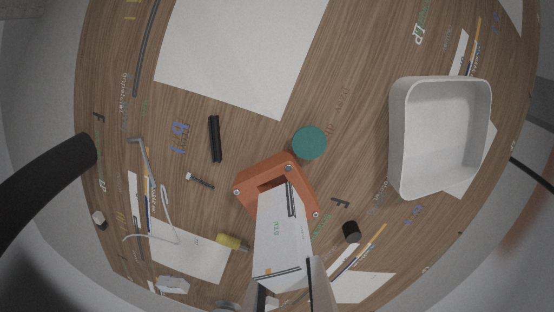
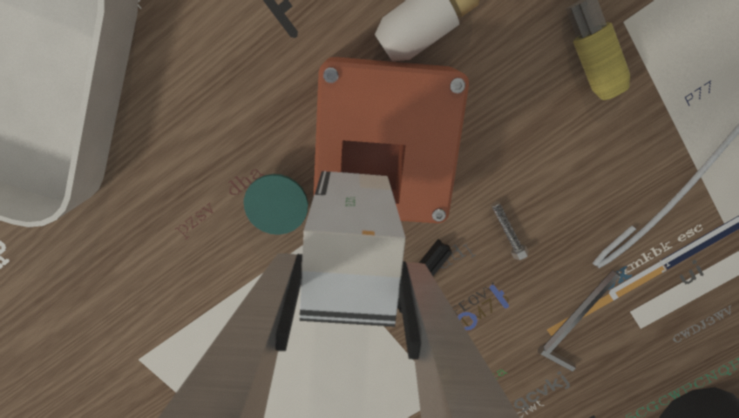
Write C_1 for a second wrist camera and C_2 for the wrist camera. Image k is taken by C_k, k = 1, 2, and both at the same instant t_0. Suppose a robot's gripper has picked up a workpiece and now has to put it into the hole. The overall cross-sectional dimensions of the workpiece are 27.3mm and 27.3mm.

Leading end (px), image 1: [281, 199]
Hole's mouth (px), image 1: [277, 192]
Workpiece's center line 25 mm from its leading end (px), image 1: [283, 222]
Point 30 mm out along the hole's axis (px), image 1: [276, 213]
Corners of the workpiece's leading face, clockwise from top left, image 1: [258, 194], [289, 180], [303, 203], [274, 215]
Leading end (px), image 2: [351, 204]
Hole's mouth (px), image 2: [371, 172]
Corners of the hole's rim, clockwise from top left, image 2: [342, 140], [405, 144], [399, 203], [338, 199]
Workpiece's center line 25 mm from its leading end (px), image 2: [351, 224]
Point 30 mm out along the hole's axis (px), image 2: [373, 195]
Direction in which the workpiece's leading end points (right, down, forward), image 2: [-0.03, -0.29, 0.96]
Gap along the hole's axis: 25 mm
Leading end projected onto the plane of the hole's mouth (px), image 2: [352, 185]
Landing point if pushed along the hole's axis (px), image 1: [281, 183]

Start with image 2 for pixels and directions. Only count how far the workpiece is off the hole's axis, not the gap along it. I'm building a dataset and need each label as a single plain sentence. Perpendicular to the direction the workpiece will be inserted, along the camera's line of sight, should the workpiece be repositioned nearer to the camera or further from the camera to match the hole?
It should be repositioned nearer to the camera.

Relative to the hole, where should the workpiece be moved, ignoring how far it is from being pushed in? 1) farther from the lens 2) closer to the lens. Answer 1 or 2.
2

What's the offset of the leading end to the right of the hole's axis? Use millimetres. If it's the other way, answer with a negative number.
-9

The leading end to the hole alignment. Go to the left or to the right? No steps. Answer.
Right

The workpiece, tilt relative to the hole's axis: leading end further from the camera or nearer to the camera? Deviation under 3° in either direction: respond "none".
Further
